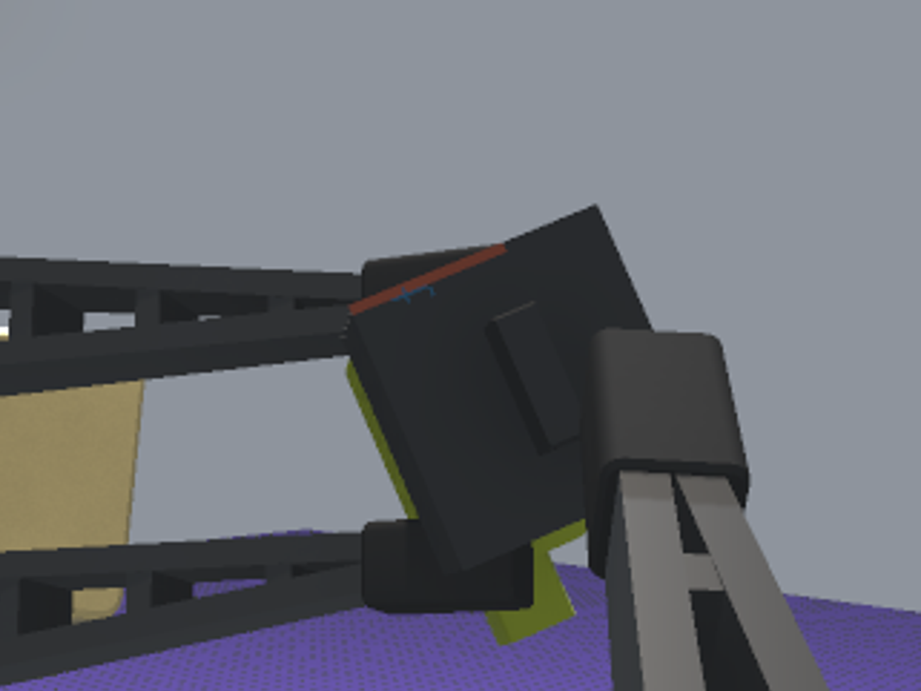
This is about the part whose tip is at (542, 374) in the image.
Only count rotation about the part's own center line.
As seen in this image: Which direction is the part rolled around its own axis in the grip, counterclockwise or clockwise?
counterclockwise

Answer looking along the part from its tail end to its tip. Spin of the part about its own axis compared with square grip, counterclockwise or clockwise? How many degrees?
23.8 degrees clockwise

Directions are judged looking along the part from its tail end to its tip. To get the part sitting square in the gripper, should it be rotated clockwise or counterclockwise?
counterclockwise

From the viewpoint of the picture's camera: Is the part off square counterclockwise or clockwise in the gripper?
counterclockwise
